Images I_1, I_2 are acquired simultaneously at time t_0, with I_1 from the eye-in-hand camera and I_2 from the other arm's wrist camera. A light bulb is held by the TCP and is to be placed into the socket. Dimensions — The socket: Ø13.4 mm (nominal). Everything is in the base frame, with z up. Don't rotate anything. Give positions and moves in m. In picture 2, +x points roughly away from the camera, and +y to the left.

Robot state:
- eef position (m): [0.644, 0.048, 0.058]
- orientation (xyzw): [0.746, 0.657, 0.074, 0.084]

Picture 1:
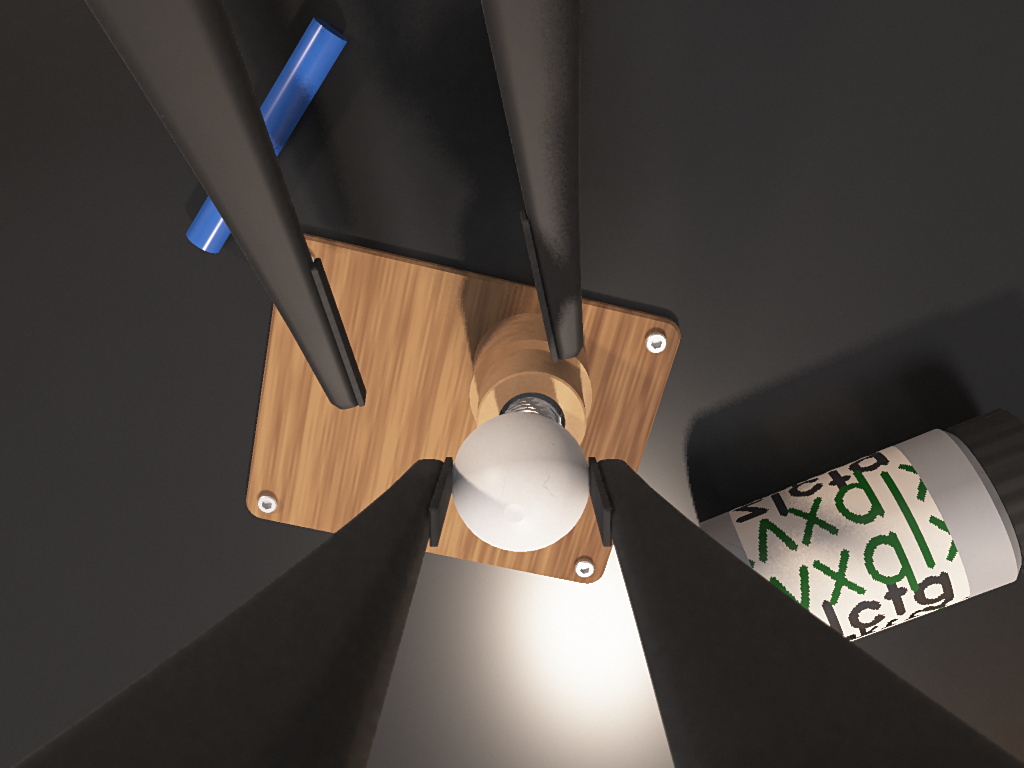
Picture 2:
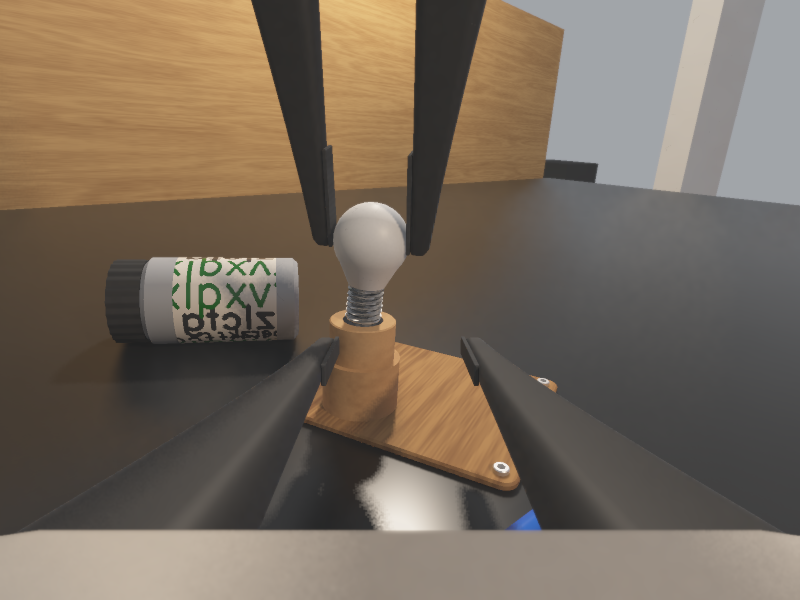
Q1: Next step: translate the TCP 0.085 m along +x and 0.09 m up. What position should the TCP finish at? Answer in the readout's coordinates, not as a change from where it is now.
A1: [0.729, 0.048, 0.148]
